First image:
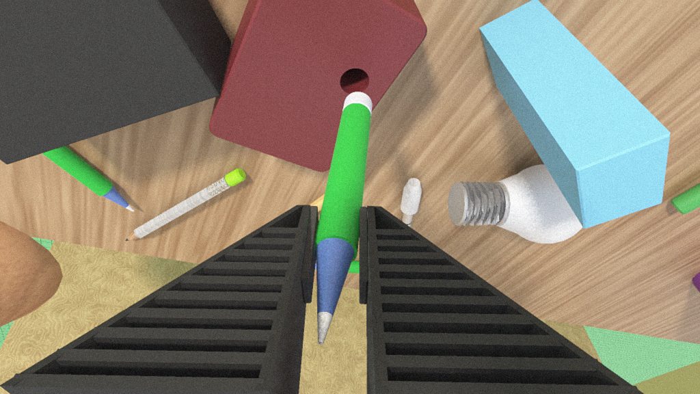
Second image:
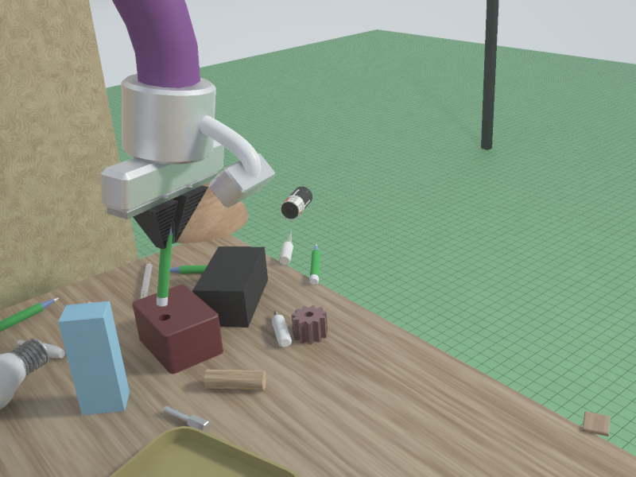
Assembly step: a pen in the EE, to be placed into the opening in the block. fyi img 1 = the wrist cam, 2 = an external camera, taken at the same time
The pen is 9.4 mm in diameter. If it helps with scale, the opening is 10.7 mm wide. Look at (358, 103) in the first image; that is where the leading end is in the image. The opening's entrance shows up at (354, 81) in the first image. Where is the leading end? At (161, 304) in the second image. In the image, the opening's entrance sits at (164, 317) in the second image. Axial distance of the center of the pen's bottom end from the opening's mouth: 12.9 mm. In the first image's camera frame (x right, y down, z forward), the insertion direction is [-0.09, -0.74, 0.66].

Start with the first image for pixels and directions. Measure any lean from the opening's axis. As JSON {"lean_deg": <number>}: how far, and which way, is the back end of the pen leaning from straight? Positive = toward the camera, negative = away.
{"lean_deg": 10}
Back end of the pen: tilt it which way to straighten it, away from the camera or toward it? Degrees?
Away from the camera, 10°
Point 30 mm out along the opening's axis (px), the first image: (364, 134)
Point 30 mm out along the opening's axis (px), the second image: (159, 287)
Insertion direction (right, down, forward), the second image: [0.06, 0.90, 0.43]
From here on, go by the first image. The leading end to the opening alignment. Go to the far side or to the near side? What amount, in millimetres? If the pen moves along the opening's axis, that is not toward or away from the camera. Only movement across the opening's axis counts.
Near side, 0.4 mm
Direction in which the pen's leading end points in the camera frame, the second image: [-0.14, 0.93, 0.33]
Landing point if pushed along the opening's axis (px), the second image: (164, 317)
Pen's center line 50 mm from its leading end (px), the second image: (165, 251)
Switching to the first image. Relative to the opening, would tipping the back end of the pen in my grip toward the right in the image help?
Yes
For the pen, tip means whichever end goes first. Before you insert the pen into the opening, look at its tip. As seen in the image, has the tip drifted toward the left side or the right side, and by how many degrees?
The right side, 9 degrees
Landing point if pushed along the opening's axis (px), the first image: (354, 82)
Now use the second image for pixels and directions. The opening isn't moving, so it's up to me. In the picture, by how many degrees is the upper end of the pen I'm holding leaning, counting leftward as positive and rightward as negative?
-13°
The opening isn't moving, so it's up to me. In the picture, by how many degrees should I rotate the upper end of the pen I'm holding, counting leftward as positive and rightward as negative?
13°
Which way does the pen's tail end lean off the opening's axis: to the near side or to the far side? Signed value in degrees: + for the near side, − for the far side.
-3
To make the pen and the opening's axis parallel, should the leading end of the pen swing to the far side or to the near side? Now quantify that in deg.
Far side, 3°
